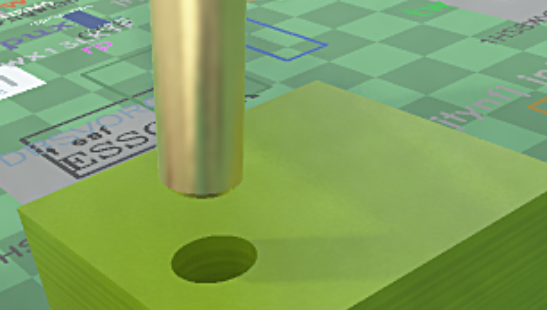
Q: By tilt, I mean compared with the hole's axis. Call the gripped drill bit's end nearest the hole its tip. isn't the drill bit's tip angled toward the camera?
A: yes
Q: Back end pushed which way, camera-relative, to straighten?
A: Toward the camera.
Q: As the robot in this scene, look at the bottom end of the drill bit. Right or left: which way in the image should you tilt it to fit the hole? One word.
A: right
